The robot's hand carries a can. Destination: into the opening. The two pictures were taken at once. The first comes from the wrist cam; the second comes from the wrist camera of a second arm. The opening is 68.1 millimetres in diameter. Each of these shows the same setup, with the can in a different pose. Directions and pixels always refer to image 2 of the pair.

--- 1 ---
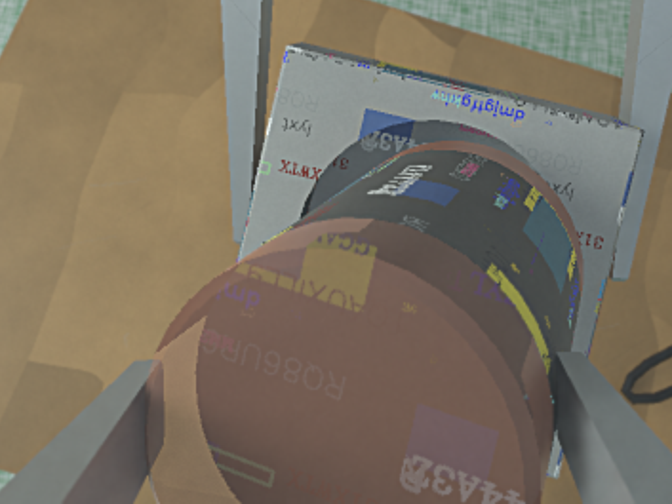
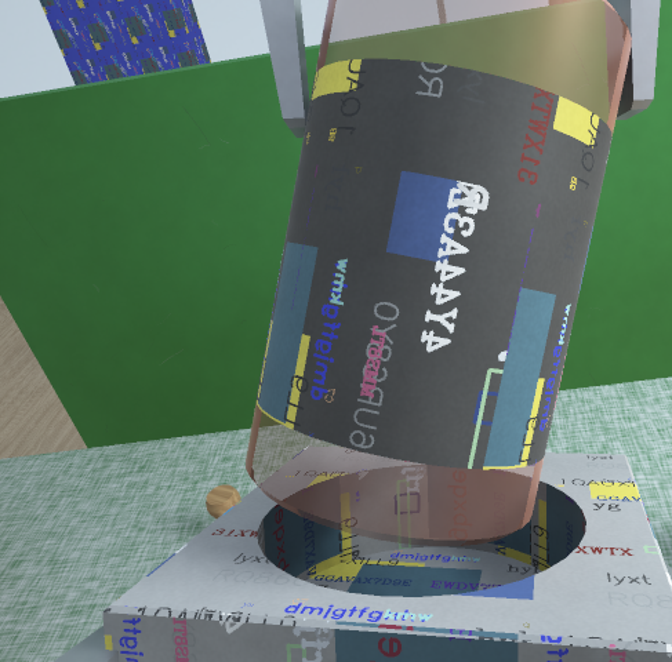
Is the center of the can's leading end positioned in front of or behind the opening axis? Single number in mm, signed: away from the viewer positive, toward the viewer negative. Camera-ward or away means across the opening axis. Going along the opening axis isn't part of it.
0
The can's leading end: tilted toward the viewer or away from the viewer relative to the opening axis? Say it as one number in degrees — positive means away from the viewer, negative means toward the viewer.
-2
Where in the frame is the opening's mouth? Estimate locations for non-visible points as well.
[422, 514]
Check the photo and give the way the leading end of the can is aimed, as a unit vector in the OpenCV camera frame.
[-0.19, 0.98, 0.07]

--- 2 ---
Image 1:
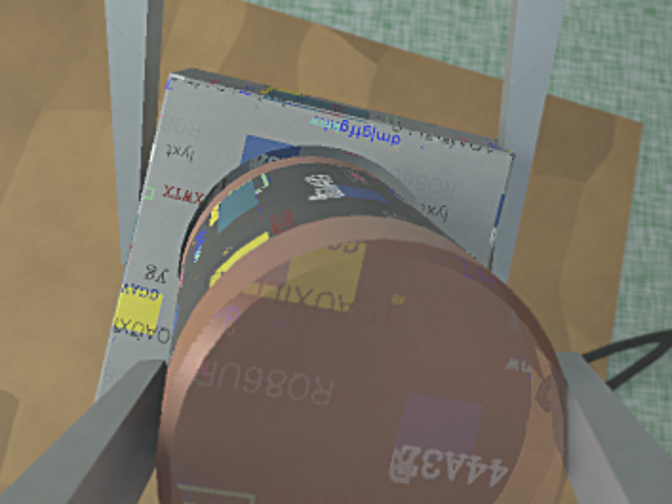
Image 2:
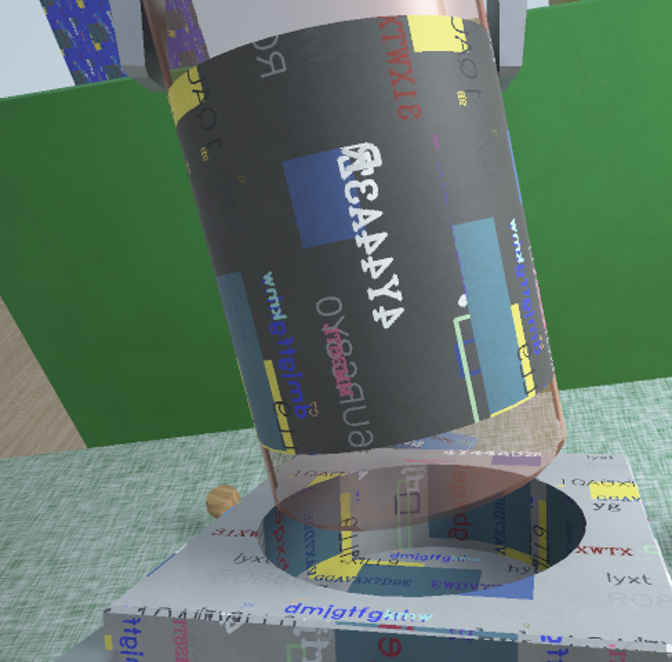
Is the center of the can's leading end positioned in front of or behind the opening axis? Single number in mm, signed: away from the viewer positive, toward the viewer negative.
-3
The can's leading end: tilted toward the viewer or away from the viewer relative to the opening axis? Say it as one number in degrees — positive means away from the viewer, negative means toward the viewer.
2
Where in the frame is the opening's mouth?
[422, 514]
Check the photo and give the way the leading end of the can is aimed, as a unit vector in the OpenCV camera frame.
[0.21, 0.97, 0.15]

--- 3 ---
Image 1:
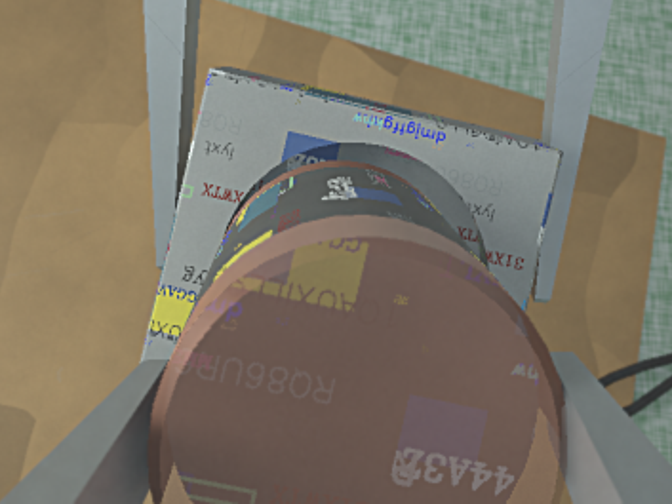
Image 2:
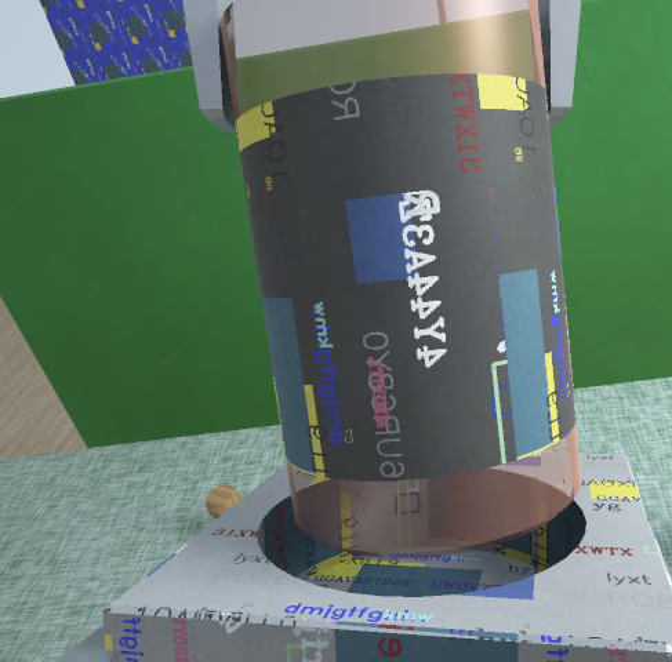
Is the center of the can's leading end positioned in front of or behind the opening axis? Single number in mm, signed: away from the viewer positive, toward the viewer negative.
0
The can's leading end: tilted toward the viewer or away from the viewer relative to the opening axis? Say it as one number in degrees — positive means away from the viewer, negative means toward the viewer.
1
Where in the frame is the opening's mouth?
[422, 514]
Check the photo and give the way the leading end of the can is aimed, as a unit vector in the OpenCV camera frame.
[0.11, 0.99, 0.13]
